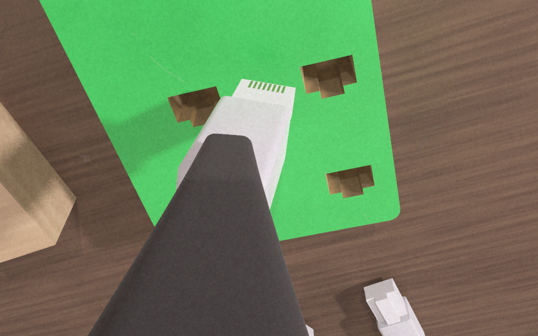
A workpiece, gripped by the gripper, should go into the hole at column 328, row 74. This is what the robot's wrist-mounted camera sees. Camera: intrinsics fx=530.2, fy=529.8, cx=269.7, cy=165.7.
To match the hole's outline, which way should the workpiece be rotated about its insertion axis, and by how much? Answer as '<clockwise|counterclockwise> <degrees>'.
counterclockwise 20
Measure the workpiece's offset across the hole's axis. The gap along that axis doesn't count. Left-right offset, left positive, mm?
14.2 mm
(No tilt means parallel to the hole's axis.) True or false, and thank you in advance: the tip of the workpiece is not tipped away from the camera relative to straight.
False
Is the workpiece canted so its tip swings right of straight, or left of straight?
Right
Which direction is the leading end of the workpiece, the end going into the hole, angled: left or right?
right
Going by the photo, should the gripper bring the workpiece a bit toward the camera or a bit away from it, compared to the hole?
A bit away from the camera, 2.5 mm.
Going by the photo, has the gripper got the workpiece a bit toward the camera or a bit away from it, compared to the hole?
A bit toward the camera, 2.5 mm.
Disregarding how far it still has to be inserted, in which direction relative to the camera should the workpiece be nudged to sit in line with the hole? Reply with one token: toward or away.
away
